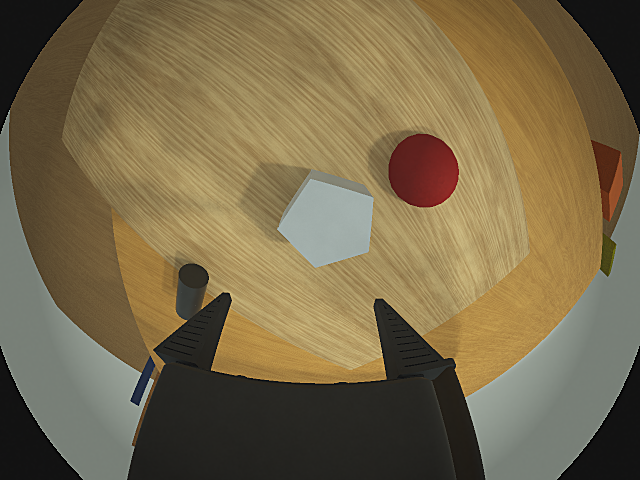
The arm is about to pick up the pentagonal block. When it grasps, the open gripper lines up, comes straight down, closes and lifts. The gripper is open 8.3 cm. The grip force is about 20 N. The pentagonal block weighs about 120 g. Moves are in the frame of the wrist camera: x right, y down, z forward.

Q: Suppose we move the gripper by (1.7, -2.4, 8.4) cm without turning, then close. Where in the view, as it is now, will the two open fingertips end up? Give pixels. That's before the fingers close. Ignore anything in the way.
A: (283, 249) and (369, 251)

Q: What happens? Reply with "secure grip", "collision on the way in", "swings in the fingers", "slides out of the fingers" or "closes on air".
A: slides out of the fingers
